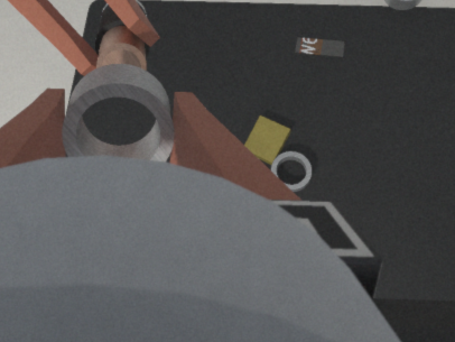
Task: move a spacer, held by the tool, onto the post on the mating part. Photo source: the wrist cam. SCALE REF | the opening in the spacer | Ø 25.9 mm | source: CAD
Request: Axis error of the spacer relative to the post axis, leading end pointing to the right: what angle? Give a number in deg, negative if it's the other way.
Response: 0
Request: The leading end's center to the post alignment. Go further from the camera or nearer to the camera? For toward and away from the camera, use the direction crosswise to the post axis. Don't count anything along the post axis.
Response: nearer
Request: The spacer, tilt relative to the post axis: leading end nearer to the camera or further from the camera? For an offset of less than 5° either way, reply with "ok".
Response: ok
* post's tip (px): (121, 69)
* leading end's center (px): (119, 111)
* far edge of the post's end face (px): (120, 87)
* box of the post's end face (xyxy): [101, 49, 141, 87]
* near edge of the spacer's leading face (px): (122, 63)
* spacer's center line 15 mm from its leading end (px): (118, 130)
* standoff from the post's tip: 28.4 mm
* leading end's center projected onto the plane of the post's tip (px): (120, 83)
